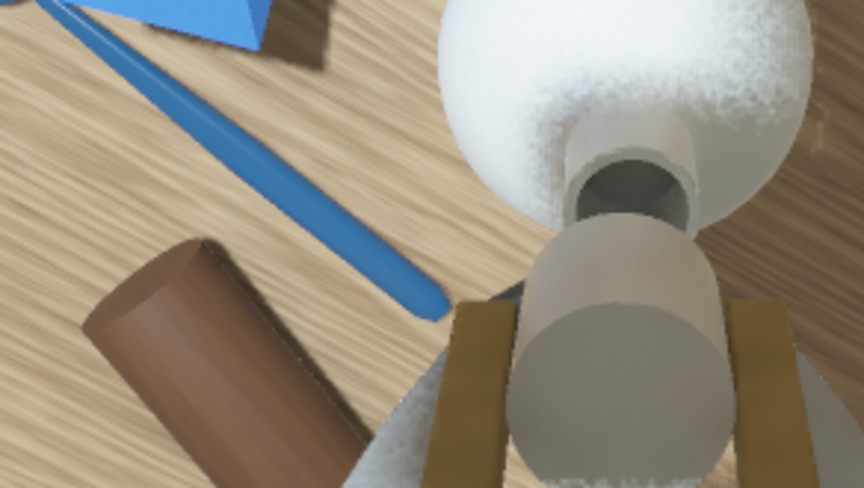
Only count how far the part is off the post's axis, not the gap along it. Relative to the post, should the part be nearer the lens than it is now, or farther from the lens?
Farther
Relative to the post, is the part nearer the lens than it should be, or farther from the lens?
Nearer
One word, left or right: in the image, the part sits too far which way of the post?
left
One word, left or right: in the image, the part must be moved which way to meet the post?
right
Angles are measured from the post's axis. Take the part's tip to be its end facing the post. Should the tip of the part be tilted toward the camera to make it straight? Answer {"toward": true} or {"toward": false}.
{"toward": true}
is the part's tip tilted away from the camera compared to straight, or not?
yes
